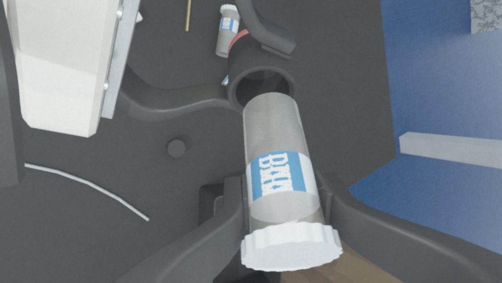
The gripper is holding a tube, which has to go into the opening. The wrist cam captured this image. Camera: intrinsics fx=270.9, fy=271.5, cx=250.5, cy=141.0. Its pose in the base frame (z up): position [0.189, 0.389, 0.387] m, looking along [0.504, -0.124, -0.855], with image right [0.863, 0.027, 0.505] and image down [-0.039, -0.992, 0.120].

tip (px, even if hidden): [270, 112]
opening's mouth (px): [262, 95]
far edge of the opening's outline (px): [265, 114]
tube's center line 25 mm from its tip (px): [276, 155]
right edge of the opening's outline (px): [290, 91]
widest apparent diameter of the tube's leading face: 49 px
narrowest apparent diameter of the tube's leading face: 35 px
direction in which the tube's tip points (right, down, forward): [-0.06, -0.78, 0.62]
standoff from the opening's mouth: 11.6 mm
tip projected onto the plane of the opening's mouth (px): [267, 95]
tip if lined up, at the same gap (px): [265, 112]
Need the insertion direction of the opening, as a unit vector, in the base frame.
[0.29, 0.69, -0.66]
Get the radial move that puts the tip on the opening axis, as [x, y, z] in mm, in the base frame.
[-2.1, -0.2, -1.1]
